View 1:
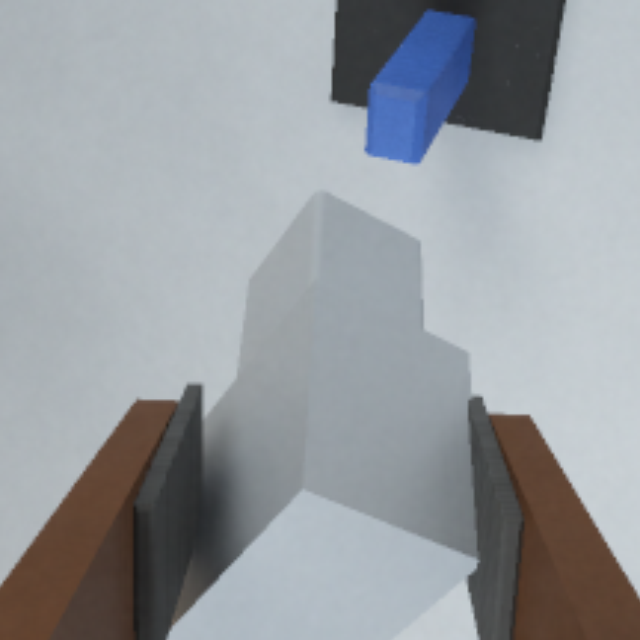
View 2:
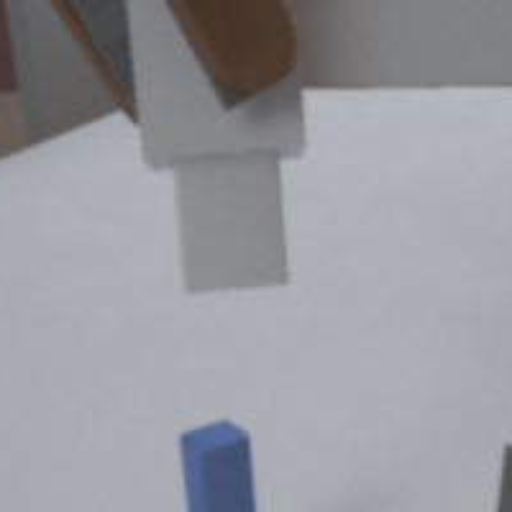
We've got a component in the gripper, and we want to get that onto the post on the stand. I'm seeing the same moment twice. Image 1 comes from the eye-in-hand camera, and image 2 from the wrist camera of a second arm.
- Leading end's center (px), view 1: (333, 262)
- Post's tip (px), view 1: (393, 127)
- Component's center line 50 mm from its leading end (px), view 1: (318, 563)
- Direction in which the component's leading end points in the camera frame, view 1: [0.00, -0.70, 0.71]
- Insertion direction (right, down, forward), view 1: [0.27, -0.55, 0.79]
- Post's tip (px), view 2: (213, 430)
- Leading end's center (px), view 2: (237, 288)
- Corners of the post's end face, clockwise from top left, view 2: (183, 431), (226, 417), (244, 429), (200, 444)
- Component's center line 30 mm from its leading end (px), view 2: (223, 130)
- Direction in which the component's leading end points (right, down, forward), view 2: [0.09, 0.99, 0.12]
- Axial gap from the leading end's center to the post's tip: 28.1 mm
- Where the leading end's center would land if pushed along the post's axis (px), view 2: (248, 419)
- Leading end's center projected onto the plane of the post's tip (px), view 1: (388, 175)
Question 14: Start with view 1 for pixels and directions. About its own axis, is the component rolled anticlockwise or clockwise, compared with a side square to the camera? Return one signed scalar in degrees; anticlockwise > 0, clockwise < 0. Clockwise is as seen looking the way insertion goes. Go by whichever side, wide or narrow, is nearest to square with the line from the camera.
-29
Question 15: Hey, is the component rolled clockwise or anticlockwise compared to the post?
Clockwise
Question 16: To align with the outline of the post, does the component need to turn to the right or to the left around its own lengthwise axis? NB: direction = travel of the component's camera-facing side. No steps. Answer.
Left
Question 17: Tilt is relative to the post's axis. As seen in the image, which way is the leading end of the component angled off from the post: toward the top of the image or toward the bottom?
top
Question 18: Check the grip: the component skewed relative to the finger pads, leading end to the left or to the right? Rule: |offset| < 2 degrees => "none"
none
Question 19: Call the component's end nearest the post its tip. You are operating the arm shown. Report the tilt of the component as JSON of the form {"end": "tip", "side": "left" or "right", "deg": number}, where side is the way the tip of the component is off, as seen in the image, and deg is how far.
{"end": "tip", "side": "left", "deg": 15}
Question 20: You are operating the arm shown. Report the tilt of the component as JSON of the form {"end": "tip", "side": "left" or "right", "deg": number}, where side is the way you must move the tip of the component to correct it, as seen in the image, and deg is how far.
{"end": "tip", "side": "right", "deg": 15}
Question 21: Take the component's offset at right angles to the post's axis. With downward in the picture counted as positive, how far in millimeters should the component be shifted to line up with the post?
-8.0 mm
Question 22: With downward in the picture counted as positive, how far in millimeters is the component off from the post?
+8.0 mm
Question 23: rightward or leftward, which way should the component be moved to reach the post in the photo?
rightward
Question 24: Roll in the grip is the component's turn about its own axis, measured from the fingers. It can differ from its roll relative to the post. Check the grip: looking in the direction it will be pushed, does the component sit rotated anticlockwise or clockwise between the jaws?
It sits rotated clockwise between the jaws.
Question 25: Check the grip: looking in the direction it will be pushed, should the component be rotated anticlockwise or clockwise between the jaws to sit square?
It should be rotated anticlockwise between the jaws.
